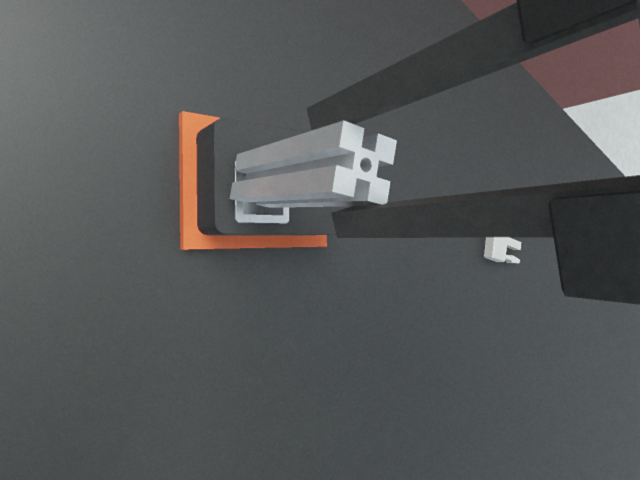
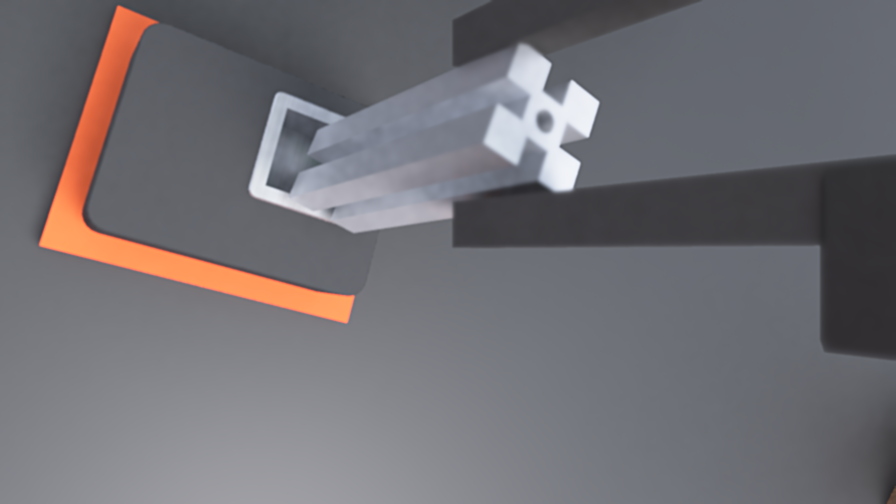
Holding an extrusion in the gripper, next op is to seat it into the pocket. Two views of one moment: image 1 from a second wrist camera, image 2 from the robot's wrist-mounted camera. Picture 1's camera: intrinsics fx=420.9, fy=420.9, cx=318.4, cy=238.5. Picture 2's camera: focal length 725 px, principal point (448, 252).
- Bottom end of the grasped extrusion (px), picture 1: (254, 181)
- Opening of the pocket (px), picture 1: (263, 192)
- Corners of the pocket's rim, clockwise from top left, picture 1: (242, 167), (282, 171), (283, 215), (243, 214)
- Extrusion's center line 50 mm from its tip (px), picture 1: (311, 173)
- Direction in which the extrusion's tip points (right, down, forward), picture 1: [-0.53, -0.06, 0.85]
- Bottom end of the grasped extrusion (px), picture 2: (335, 182)
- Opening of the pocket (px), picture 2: (314, 160)
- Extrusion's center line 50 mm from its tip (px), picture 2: (443, 150)
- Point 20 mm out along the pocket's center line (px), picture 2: (342, 150)
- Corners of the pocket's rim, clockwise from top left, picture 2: (287, 107), (360, 136), (340, 210), (265, 185)
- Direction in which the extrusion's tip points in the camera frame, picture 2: [-0.57, 0.05, 0.82]
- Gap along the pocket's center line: 2.7 mm
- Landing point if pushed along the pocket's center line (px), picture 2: (332, 182)
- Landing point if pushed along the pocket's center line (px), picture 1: (251, 182)
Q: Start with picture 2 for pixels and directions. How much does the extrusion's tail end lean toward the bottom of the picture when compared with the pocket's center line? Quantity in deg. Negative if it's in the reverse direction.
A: -1
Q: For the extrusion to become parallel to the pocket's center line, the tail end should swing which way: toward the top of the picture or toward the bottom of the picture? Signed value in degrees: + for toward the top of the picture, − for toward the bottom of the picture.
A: -1
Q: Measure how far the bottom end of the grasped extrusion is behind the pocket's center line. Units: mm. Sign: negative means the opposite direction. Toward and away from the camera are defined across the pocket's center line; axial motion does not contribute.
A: 2.8
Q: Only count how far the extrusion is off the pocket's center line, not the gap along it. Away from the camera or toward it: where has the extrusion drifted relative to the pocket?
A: Away from it
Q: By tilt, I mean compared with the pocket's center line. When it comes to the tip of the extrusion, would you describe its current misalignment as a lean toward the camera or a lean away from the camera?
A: Toward
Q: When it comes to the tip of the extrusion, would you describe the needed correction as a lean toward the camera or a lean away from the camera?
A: Away
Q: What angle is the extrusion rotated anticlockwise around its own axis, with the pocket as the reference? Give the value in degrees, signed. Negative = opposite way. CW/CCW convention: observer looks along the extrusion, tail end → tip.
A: -9
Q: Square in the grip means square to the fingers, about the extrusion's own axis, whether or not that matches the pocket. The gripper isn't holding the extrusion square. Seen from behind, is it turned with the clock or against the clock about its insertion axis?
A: It's turned with the clock.
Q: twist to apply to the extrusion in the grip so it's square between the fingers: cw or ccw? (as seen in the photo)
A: ccw
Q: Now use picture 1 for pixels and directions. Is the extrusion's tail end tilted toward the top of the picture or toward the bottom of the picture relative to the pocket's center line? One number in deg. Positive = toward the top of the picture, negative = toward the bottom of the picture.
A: -3
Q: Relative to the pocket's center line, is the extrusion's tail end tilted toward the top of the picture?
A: No
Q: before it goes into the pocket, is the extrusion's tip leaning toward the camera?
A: no
